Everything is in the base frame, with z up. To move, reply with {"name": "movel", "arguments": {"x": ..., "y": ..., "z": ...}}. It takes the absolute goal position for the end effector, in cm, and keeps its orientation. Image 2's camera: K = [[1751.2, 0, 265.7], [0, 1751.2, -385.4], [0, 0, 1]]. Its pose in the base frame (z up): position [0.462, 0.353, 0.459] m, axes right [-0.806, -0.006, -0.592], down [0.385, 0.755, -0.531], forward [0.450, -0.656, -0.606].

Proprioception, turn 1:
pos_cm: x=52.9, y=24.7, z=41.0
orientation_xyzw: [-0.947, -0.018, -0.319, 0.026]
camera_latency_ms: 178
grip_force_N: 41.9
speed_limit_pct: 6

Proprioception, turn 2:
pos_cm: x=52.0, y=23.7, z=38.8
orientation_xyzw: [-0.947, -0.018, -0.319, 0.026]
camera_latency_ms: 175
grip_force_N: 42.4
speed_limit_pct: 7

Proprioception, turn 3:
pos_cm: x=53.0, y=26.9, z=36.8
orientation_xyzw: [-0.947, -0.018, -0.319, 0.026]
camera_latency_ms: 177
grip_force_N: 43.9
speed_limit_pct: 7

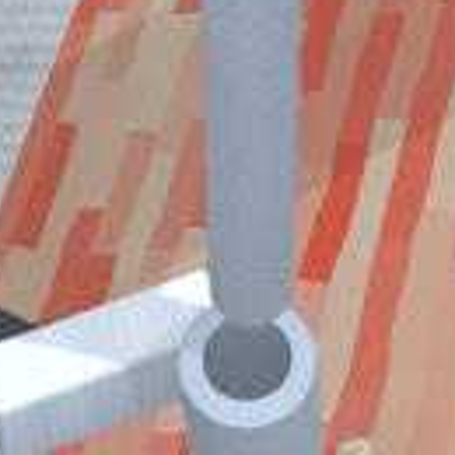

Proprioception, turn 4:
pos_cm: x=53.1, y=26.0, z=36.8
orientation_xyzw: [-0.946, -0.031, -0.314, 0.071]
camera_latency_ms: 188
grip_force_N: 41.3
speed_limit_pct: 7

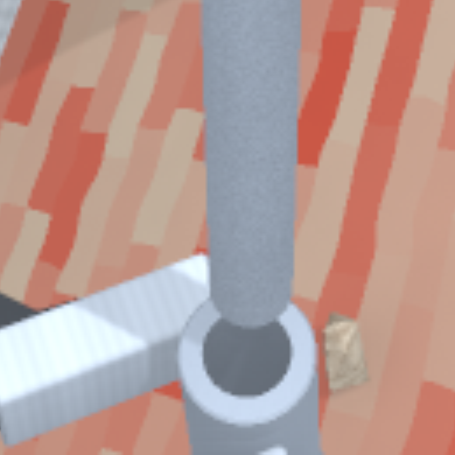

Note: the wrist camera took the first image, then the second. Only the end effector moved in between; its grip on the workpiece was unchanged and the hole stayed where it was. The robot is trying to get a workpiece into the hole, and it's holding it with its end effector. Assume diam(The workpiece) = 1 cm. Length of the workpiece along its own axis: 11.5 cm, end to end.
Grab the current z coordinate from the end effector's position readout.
36.8
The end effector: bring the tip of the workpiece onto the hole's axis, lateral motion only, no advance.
{"name": "movel", "arguments": {"x": 53.1, "y": 26.4, "z": 36.9}}
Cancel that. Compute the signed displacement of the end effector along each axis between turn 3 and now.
x=0.1, y=-0.9, z=0.0
